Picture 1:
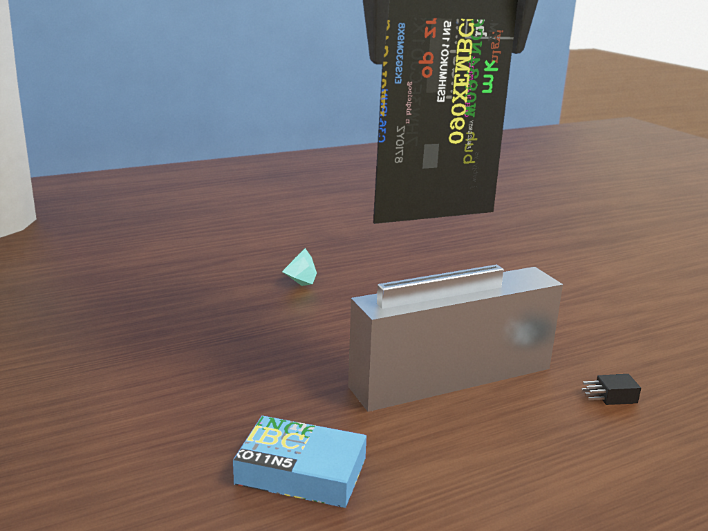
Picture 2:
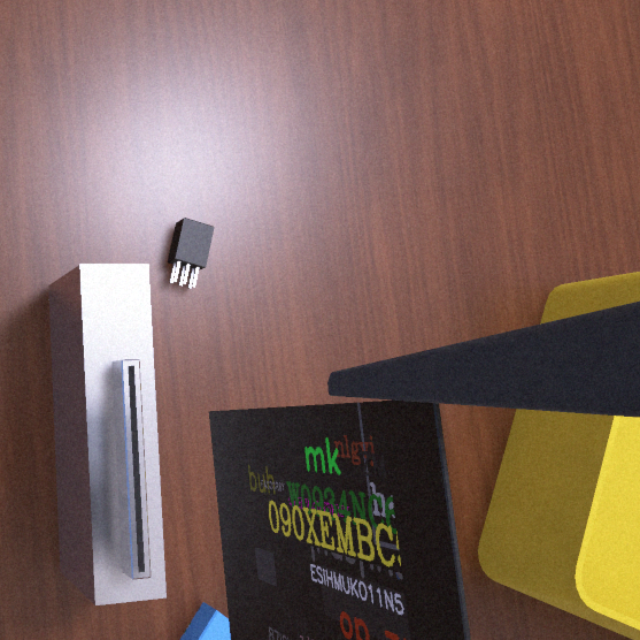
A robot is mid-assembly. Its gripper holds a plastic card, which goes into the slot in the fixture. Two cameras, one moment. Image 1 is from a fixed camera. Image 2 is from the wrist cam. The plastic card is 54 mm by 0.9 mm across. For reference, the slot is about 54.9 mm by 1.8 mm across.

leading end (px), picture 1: x=435, y=217
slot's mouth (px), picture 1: x=442, y=276
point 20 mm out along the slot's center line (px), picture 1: x=446, y=231
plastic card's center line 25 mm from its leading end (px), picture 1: x=441, y=154
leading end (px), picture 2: x=221, y=527
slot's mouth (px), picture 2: x=136, y=467
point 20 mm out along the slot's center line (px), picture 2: x=161, y=474
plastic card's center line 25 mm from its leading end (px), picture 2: x=266, y=542
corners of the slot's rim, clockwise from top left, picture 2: x=128, y=367, x=134, y=367, x=144, y=569, x=138, y=570
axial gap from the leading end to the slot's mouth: 31.2 mm
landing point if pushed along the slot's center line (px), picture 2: x=173, y=509
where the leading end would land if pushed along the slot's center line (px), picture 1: x=429, y=290

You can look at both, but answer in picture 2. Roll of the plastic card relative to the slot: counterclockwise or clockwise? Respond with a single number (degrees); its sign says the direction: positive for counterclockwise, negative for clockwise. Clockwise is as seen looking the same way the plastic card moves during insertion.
1.3

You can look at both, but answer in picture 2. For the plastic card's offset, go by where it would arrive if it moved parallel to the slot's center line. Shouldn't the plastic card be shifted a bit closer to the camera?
Yes

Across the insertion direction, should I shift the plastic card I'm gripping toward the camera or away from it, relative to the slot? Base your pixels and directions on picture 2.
I should shift it toward the camera.

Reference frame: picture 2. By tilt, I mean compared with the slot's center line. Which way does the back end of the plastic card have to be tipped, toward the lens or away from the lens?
Away from the lens

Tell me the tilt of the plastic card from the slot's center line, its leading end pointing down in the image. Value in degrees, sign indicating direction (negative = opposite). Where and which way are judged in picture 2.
1.0

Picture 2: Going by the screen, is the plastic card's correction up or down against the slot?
The correction is up on the screen.

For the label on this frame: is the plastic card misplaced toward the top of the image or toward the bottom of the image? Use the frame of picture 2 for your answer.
Bottom
